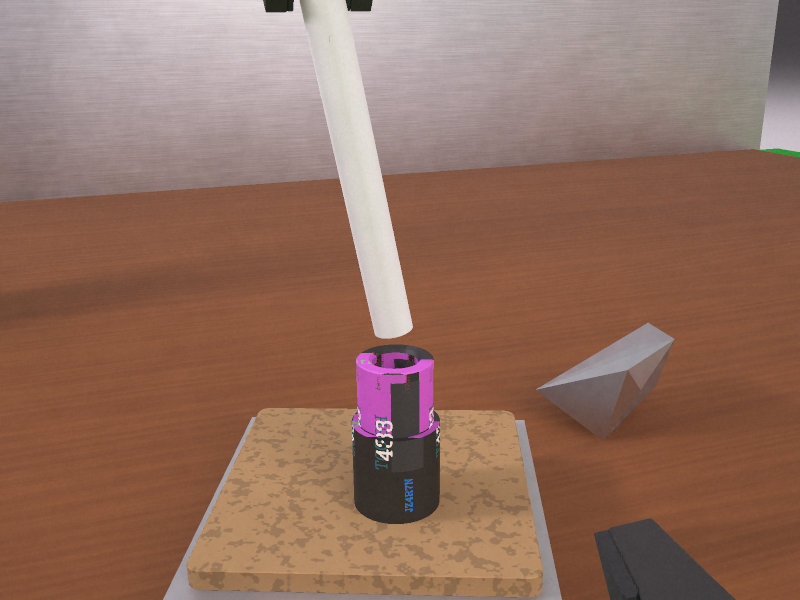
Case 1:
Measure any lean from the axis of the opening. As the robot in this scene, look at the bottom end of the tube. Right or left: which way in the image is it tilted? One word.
right
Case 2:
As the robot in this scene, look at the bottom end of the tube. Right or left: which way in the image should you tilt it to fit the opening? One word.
left
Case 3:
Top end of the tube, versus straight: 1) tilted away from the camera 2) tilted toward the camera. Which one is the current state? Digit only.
2
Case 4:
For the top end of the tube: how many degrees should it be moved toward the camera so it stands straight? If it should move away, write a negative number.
-3°
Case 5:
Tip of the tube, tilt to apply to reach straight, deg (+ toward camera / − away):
3°
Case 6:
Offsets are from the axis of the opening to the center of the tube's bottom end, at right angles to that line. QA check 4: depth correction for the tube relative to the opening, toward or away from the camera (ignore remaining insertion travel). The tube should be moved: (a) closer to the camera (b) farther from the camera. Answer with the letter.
a
